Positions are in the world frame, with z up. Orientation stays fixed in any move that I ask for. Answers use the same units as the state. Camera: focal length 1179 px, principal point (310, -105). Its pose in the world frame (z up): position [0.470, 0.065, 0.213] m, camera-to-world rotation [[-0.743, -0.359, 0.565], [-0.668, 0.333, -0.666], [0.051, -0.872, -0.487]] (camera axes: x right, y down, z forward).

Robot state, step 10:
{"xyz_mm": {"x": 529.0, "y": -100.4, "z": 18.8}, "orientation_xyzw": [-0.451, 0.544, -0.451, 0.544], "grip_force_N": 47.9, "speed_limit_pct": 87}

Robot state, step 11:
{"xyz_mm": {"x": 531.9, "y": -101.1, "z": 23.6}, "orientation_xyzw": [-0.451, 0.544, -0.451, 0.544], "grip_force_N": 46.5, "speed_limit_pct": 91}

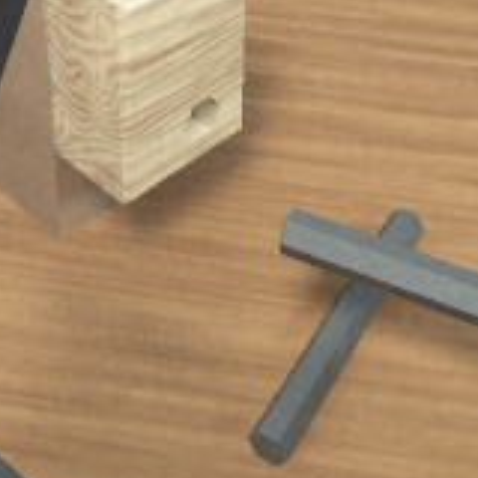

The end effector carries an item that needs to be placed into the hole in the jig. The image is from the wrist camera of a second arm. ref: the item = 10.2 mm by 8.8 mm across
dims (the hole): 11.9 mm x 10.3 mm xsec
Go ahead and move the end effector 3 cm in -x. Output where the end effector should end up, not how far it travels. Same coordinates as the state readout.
{"x": 501.9, "y": -101.1, "z": 23.6}

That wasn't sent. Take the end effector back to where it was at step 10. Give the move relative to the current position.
{"x": -2.9, "y": 0.7, "z": -4.8}
